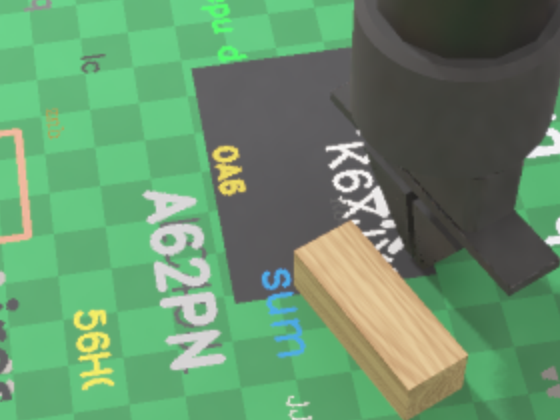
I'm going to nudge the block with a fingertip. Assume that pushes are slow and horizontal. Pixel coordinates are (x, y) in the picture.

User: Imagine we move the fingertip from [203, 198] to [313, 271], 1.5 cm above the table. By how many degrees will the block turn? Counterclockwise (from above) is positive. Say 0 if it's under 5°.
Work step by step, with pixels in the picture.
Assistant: In the picture, it goes mostly right.
The center of mass is at [377, 318]. Projected to the push's height, it's at [378, 313].
The push's line passes through the center of mass.
Pushing right, through the center of mass, slides it with almost no turn.
Answer: 0
